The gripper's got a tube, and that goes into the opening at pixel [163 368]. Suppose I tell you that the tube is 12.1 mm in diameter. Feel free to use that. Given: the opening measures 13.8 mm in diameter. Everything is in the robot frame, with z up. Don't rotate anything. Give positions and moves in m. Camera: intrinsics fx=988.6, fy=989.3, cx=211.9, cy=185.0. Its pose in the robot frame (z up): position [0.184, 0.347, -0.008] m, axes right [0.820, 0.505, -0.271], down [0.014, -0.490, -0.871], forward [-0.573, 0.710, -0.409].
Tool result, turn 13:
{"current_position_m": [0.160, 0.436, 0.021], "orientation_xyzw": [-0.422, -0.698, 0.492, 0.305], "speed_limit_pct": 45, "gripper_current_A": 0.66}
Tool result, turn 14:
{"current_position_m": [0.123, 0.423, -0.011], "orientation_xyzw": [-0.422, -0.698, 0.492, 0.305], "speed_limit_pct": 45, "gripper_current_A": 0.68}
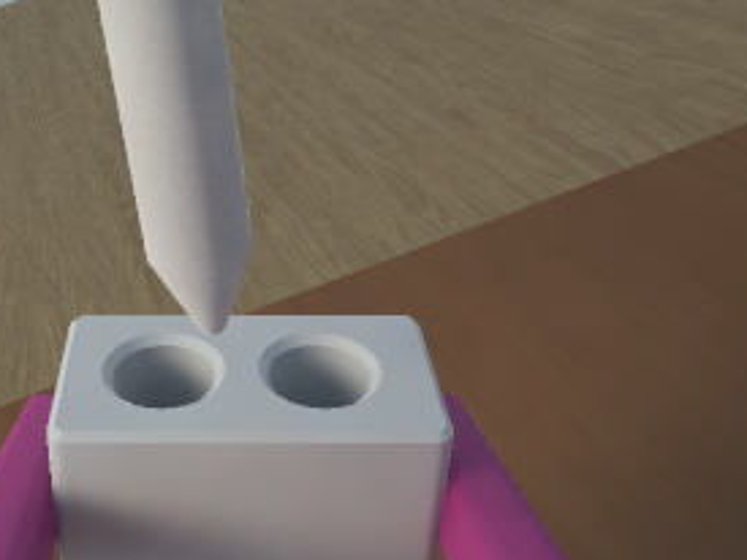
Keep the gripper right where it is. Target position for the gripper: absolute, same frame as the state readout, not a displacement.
[0.123, 0.423, -0.011]
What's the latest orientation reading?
[-0.422, -0.698, 0.492, 0.305]
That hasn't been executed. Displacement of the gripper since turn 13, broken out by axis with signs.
[-0.037, -0.013, -0.032]
